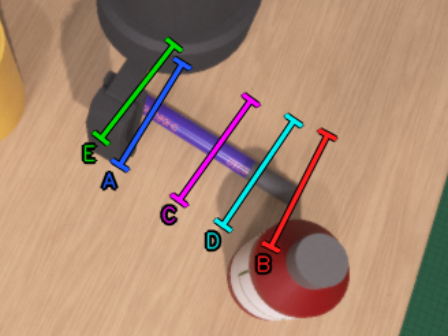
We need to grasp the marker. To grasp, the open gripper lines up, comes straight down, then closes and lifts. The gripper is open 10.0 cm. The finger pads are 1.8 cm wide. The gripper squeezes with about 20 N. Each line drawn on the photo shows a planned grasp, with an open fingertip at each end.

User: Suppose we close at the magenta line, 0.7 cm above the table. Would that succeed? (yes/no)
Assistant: yes
